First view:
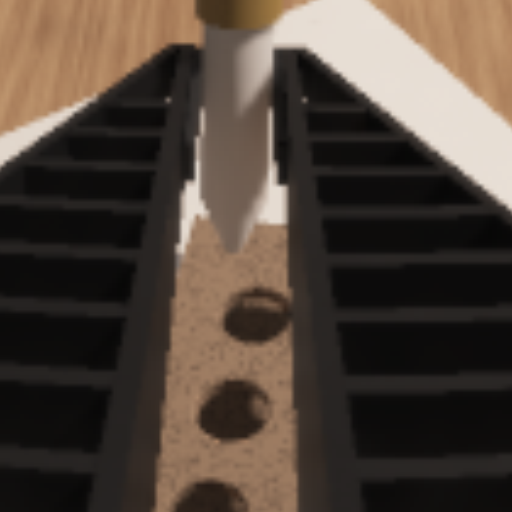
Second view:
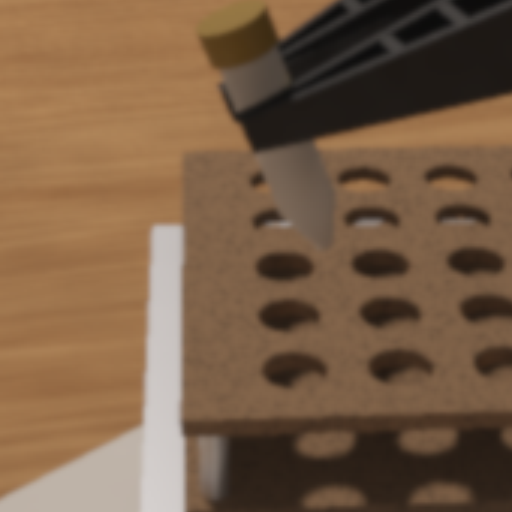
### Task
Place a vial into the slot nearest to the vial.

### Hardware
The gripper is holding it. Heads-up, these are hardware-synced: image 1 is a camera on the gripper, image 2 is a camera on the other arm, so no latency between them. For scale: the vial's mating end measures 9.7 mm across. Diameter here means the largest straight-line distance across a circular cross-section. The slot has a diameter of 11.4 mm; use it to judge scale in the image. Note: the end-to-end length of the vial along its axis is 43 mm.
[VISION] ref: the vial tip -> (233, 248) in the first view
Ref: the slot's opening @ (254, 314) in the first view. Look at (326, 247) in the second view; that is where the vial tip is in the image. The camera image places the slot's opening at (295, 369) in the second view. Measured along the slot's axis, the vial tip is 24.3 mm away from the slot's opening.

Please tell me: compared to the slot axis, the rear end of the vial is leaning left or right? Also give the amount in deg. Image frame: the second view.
left, 21°
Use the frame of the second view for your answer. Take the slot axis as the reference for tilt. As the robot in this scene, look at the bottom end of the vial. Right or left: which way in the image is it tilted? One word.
right
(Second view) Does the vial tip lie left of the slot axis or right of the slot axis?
right
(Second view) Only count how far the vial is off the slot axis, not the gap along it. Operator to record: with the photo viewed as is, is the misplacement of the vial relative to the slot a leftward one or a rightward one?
Rightward
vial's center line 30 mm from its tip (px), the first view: (237, 61)
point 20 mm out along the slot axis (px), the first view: (246, 240)
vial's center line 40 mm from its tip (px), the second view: (236, 32)
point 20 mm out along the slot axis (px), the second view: (295, 268)
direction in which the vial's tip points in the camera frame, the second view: [0.34, 0.80, 0.49]
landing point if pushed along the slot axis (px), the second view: (324, 371)
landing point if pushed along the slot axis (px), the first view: (244, 339)
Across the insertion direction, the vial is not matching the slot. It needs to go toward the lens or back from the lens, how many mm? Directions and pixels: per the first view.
Back from the lens, 5 mm.
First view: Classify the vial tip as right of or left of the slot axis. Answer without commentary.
left
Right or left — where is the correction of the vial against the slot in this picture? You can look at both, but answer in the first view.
Right
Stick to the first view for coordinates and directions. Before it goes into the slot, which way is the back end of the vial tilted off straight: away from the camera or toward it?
The back end is tilted 19° away from the camera.
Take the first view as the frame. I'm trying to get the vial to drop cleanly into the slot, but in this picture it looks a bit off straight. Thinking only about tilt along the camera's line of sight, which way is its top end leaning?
Away from the camera
